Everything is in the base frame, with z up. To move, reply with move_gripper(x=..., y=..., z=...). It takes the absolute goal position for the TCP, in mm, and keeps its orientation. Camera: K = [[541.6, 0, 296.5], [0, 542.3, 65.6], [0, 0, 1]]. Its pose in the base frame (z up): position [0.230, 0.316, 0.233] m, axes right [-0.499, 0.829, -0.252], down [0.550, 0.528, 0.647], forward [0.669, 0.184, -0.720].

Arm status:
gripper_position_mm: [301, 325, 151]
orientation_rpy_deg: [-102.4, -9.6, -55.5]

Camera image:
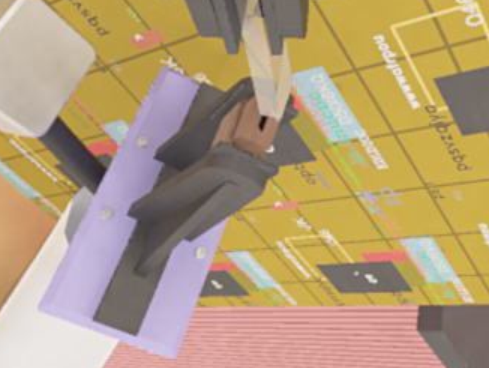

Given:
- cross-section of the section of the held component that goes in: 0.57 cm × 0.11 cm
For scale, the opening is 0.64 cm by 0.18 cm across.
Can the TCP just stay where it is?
move_gripper(x=301, y=325, z=151)

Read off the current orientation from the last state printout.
[-102.4, -9.6, -55.5]
